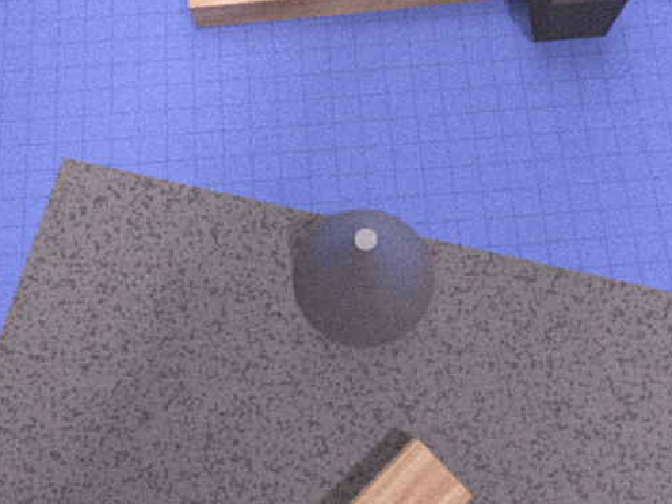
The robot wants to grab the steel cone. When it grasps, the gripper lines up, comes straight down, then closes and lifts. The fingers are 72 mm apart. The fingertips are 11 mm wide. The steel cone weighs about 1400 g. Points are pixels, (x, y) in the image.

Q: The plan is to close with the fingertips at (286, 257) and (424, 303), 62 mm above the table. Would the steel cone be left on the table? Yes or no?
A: Yes
